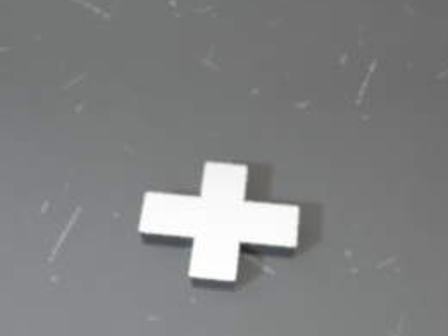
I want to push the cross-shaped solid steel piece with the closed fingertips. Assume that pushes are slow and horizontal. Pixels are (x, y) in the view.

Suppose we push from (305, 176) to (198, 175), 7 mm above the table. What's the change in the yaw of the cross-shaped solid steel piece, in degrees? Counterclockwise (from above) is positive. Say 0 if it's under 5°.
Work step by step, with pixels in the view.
In the view, it goes mostly left.
The center of mass is at (219, 225).
The push's line passes above the center of mass.
Pushing left, above the center of mass, turns it counterclockwise.
Answer: 40
